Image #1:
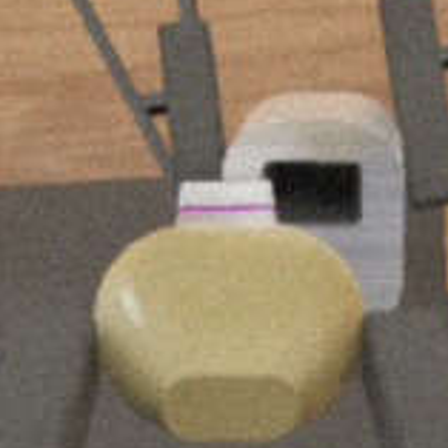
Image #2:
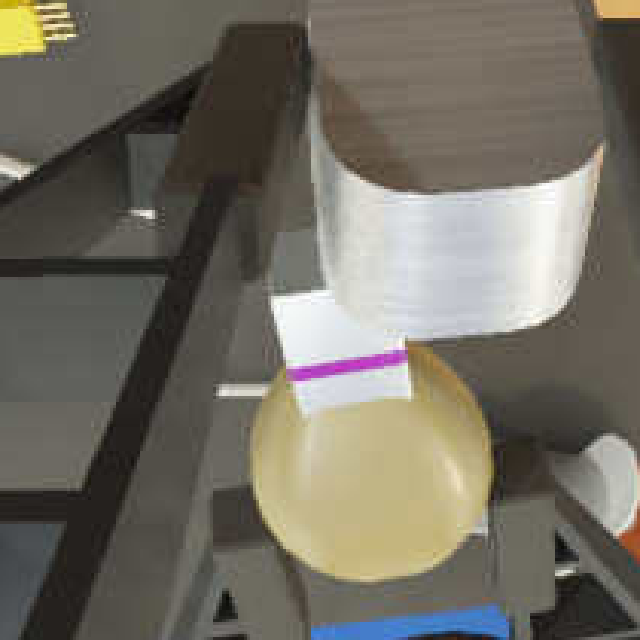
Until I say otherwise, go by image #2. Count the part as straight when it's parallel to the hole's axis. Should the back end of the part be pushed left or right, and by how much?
Left, 6.8°
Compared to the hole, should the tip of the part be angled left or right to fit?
Right.
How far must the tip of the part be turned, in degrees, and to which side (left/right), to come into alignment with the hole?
6.8 degrees, right
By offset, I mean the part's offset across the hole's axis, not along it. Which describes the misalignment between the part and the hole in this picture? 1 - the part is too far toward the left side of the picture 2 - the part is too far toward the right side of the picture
1
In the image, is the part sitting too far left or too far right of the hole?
Left
